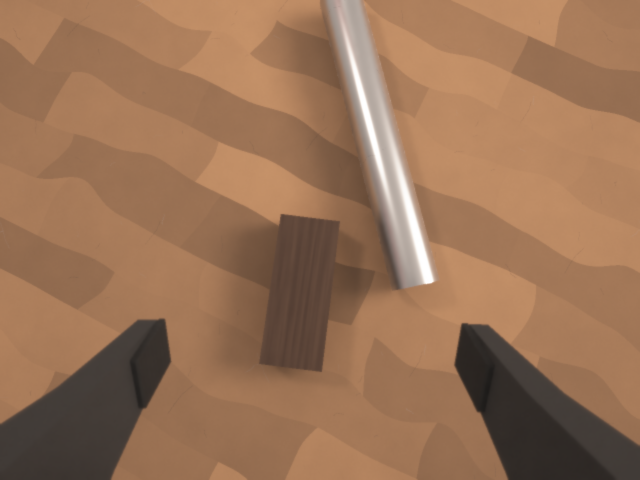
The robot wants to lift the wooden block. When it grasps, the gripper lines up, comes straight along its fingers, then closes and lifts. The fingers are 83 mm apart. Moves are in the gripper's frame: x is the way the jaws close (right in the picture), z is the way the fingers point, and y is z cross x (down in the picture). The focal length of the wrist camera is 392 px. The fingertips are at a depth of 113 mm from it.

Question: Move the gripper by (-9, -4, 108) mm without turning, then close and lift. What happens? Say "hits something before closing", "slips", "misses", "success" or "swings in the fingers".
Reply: misses
